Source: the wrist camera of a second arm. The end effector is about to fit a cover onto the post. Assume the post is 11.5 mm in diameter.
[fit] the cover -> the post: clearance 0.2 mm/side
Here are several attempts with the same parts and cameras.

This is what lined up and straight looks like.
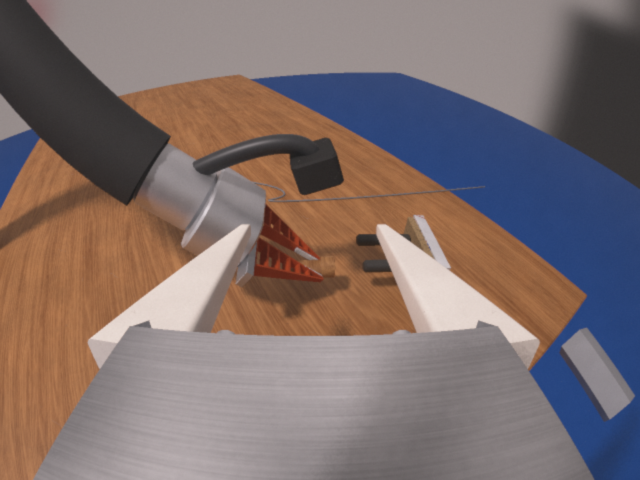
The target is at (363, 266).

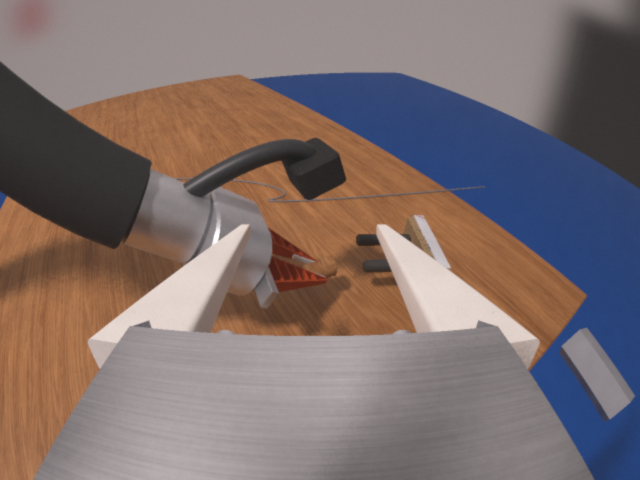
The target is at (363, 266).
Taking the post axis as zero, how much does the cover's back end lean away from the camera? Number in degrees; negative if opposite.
-12

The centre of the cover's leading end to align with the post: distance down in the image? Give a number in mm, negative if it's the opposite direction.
1

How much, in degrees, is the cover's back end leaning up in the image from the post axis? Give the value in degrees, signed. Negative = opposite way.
-13

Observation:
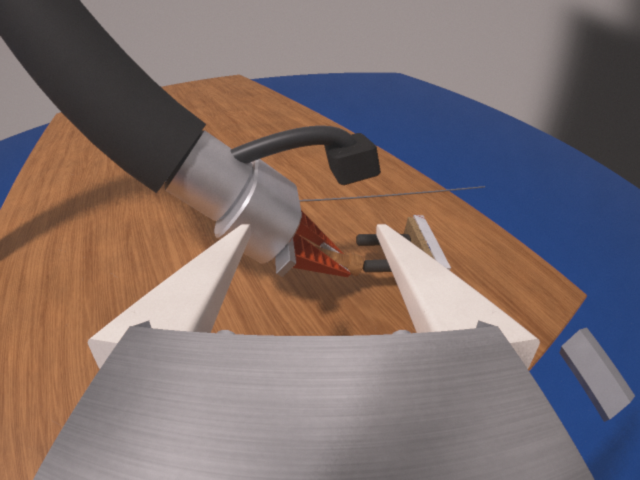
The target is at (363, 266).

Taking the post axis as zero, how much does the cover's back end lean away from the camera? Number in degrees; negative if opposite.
-8

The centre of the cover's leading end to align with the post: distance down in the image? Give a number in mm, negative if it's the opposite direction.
0

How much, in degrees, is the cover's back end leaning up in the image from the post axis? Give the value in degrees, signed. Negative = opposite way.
17

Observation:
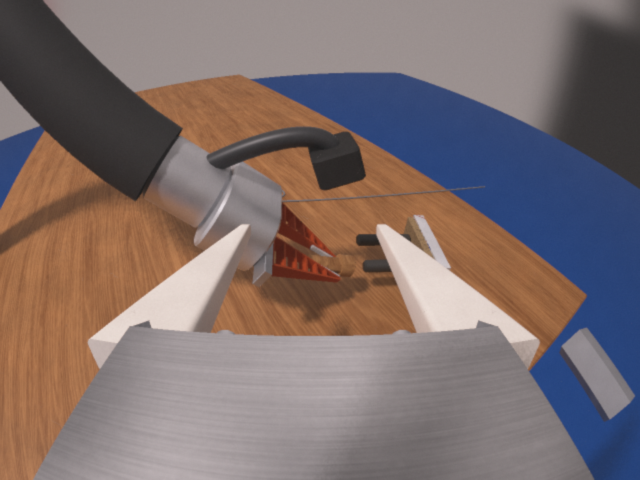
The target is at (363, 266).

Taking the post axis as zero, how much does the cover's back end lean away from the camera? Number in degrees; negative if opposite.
-19

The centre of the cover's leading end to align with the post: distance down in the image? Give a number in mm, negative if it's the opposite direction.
0

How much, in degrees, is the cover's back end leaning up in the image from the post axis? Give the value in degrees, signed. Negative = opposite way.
6

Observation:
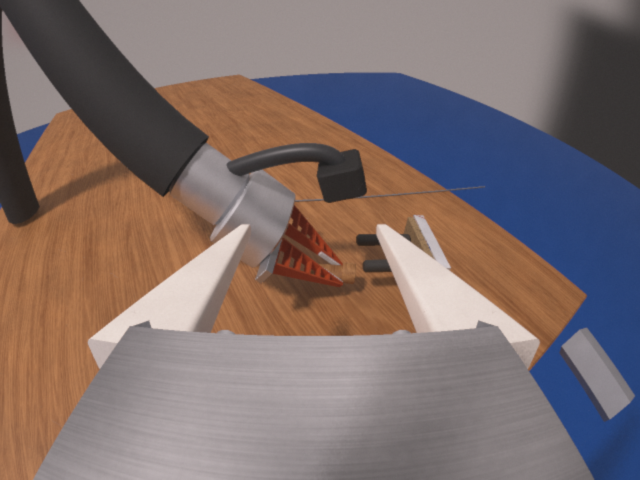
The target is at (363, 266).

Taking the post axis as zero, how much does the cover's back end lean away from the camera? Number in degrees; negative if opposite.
7

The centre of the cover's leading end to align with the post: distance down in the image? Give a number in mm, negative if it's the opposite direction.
-7

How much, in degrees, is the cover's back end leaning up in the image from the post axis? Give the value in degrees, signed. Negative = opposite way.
6

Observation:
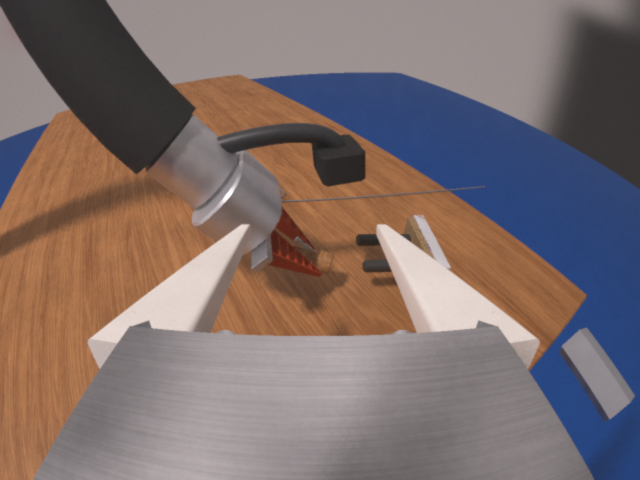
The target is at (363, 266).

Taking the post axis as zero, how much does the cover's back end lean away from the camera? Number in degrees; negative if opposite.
9

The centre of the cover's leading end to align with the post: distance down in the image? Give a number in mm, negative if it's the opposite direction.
2

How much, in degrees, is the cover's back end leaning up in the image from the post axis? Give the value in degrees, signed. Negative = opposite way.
18

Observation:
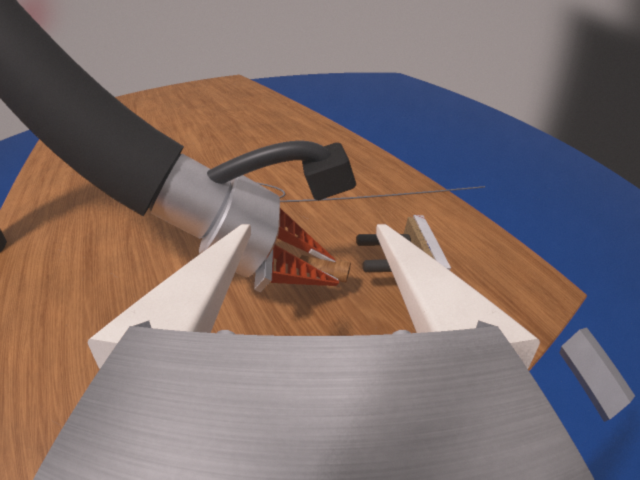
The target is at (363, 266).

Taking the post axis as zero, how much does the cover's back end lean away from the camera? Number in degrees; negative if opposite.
15

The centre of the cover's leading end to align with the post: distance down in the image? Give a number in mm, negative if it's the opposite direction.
-5

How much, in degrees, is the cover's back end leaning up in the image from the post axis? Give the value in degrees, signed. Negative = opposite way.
14

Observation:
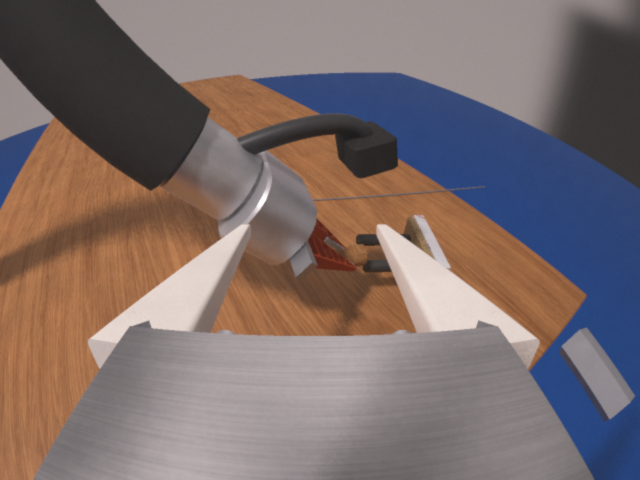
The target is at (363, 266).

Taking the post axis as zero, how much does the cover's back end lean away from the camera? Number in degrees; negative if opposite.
-13

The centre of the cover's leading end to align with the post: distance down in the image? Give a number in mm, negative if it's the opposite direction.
10

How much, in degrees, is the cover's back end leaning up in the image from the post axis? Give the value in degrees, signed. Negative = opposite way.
-3
